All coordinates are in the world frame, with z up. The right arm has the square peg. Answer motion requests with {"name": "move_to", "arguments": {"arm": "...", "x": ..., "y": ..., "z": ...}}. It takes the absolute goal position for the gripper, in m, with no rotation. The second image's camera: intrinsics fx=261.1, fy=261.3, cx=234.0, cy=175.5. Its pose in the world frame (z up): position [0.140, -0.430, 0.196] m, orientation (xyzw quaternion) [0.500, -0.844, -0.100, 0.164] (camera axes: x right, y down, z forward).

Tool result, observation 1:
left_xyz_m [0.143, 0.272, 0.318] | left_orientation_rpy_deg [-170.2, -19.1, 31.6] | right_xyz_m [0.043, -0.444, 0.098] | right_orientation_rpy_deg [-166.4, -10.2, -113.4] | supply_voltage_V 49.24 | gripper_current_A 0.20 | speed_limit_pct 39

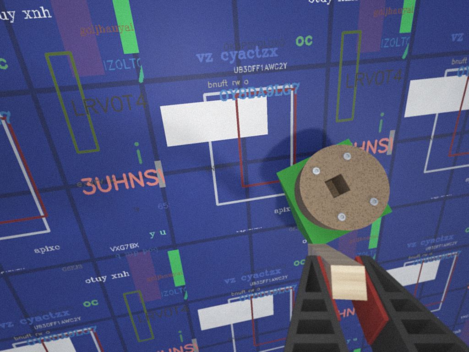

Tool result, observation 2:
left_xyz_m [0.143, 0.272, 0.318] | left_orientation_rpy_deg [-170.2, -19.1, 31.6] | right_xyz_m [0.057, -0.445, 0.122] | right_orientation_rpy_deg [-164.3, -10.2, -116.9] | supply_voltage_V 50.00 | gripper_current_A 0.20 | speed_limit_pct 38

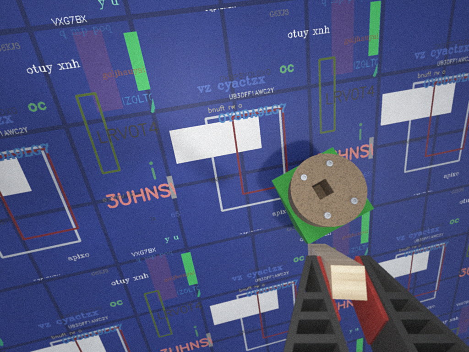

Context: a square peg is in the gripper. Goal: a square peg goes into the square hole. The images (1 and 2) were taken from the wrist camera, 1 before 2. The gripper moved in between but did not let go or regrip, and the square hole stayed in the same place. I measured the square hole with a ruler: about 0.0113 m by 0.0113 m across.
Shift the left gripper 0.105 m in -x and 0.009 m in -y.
{"name": "move_to", "arguments": {"arm": "left", "x": 0.038, "y": 0.263, "z": 0.318}}

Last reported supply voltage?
50.00 V

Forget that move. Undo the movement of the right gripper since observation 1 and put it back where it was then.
{"name": "move_to", "arguments": {"arm": "right", "x": 0.043, "y": -0.444, "z": 0.098}}
